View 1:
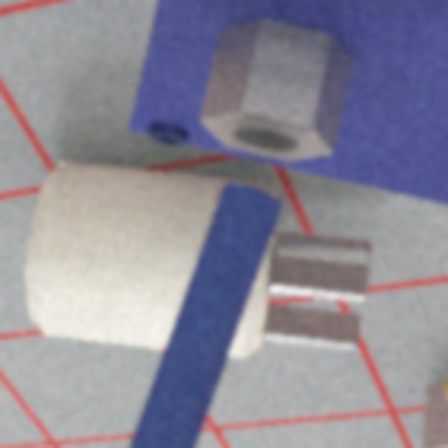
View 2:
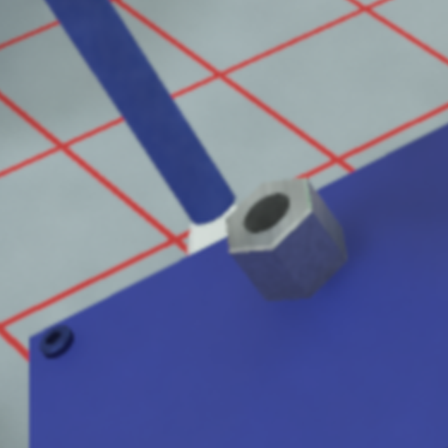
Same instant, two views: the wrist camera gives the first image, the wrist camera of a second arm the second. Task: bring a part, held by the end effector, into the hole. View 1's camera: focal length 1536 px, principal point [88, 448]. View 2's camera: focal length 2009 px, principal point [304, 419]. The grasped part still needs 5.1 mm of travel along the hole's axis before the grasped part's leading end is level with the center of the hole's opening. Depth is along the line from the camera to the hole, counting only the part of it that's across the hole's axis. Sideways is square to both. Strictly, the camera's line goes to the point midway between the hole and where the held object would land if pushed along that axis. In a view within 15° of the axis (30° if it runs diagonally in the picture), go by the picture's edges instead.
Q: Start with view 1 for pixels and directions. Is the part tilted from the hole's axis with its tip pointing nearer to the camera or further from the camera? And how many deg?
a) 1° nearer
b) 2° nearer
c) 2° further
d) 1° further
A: c

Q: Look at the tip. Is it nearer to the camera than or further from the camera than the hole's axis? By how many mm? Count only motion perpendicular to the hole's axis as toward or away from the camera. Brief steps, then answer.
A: View 1: tip at [253, 196], hole at [266, 139]
View 2: tip at [213, 208], hole at [266, 213]
Let g be the gap along the axis, d the offset away from view 1's camera, and s the offset to the right in view 1
s ≈ -0.1 mm
In view 1 it looks 6.5 mm out along the axis: 0.96 g + 0.28 d = 6.5
In view 2 it looks -5.6 mm across the axis (right is positive): -0.98 d - 0.2 s = -5.6
Solving: g = 5.1 mm, d = 5.7 mm
So: further, 5.7 mm

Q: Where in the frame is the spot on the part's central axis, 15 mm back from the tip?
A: [209, 318]

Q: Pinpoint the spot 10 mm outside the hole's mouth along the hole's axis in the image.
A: [246, 227]

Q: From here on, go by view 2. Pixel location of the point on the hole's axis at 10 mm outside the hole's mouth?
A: [230, 163]

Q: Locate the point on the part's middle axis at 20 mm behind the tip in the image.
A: [138, 94]

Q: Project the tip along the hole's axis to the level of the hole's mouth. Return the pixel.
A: [231, 233]

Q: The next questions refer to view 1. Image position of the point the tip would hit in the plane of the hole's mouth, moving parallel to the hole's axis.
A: [262, 153]

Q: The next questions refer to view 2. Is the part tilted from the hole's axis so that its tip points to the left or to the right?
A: left
